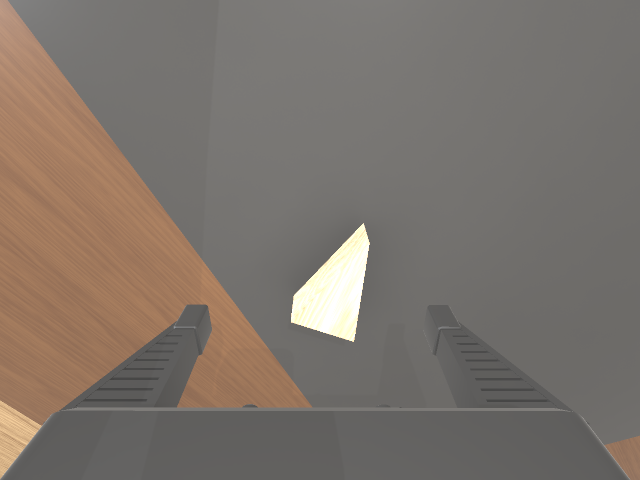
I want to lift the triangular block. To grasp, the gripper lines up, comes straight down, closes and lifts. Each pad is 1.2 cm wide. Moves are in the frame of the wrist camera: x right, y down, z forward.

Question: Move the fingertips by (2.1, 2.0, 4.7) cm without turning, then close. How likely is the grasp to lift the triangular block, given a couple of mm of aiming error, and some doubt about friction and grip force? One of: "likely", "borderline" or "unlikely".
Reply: borderline

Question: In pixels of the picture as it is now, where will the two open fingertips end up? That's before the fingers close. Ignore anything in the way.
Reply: (272, 334) and (435, 334)

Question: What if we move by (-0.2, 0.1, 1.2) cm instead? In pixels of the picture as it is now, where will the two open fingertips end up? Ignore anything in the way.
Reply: (214, 313) and (412, 314)

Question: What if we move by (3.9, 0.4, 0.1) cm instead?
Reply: (297, 326) and (510, 326)
